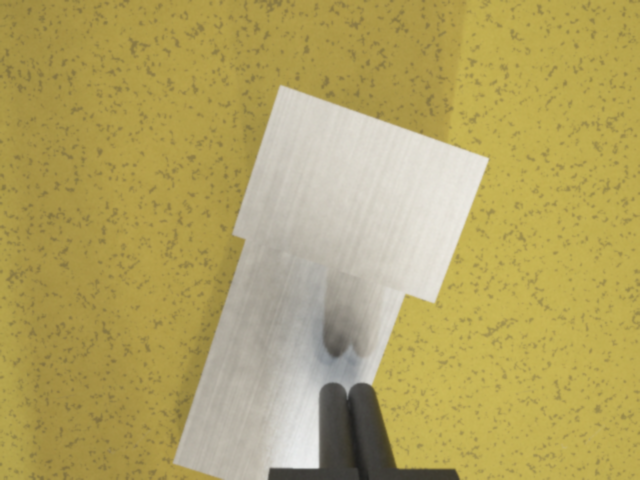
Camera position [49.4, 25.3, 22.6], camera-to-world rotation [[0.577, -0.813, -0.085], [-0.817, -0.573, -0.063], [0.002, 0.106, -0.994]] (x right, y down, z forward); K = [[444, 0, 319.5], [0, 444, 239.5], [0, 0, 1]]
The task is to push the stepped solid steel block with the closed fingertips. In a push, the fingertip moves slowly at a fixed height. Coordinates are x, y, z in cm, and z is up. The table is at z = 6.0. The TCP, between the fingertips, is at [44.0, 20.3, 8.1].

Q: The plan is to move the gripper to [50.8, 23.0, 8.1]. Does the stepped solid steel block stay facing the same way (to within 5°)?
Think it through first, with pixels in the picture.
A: The push goes from [347, 403] to [399, 196].
In the picture, it goes mostly up.
The center of mass is at [328, 262].
The push's line passes right of the center of mass.
Pushing up, right of the center of mass, turns it counterclockwise.
Answer: No

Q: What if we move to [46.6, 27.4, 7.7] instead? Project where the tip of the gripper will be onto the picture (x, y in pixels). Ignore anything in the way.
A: [219, 223]
